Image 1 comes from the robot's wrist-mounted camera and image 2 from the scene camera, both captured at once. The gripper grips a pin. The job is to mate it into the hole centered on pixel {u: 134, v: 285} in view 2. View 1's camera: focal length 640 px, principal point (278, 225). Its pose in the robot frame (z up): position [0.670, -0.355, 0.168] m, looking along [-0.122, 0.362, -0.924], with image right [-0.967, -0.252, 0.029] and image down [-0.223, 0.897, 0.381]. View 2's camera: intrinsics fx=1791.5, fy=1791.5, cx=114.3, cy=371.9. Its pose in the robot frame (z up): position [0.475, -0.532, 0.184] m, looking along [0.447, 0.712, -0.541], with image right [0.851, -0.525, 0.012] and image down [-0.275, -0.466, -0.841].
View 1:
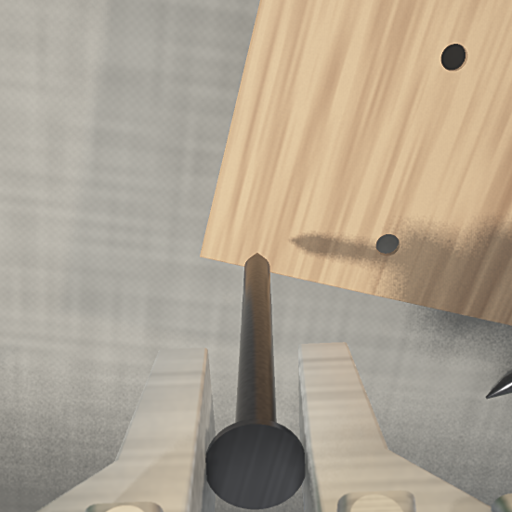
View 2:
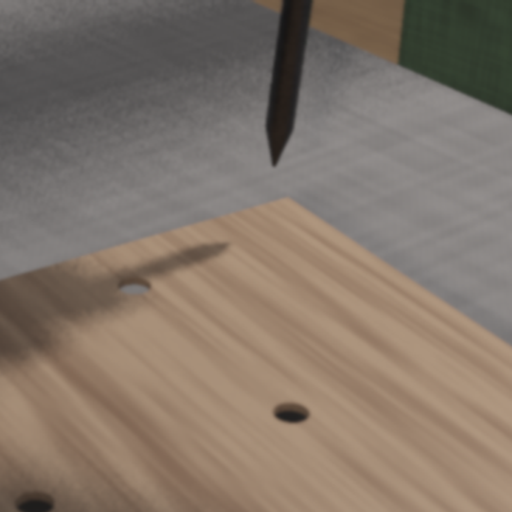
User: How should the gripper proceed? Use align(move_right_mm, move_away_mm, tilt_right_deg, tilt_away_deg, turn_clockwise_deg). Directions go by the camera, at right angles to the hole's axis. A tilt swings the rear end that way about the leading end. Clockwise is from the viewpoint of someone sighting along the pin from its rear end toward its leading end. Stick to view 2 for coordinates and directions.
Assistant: align(-24.1, -21.8, -4, 3, 0)
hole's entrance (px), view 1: (387, 245)
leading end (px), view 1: (257, 254)
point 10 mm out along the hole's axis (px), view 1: (395, 262)
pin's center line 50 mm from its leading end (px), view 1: (256, 370)
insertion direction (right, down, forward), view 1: [-0.03, -0.38, 0.92]
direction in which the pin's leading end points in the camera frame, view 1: [-0.03, -0.30, 0.95]
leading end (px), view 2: (274, 166)
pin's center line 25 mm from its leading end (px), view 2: (291, 40)
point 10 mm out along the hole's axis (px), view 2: (135, 236)
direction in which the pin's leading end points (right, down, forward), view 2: [-0.07, 0.81, 0.59]
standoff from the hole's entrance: 13.9 mm
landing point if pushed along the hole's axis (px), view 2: (269, 233)
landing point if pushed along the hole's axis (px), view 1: (257, 230)
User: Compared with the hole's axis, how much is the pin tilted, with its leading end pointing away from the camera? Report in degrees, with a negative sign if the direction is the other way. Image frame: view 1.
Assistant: +5
